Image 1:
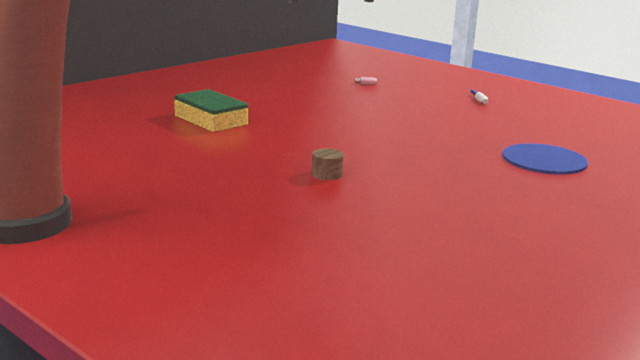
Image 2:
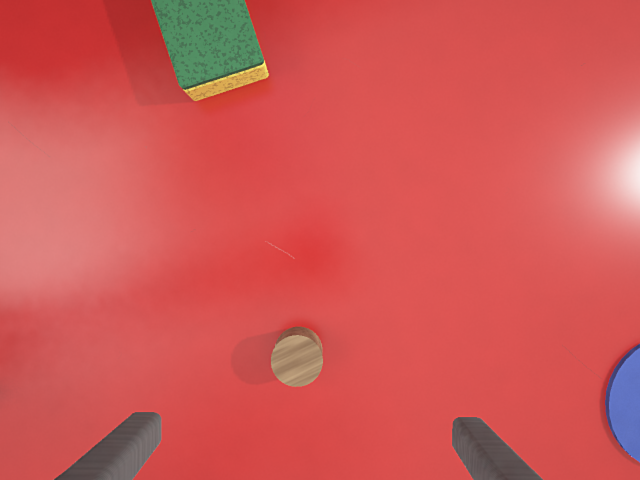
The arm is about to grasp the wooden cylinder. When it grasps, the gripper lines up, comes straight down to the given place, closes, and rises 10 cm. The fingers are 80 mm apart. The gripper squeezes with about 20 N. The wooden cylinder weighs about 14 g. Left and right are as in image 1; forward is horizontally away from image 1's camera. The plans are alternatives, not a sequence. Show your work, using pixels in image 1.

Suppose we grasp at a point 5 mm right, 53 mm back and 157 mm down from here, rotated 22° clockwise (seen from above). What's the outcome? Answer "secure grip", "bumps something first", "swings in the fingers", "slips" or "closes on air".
Open fingertips: [293, 155] and [367, 158]
Their height above the table: 28 mm
Way in: clear.
Between the pads: nothing. They close 3 mm short of it.
Answer: closes on air

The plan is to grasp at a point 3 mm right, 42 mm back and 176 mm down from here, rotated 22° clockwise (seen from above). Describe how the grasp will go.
Open fingertips: [290, 168] and [363, 170]
Their height above the table: 9 mm
Way in: clear.
The fingers overlap it by 16 mm from their tips.
Width at the pads: 32 mm
Once gripped, the pads press on it about 20° from head-on.
Weight: about 14 g
Center of mass: [327, 164], 8 mm horizontally from the middle of where it's gripped
The pads can hold that.
Answer: It's held firmly, and lifts cleanly.
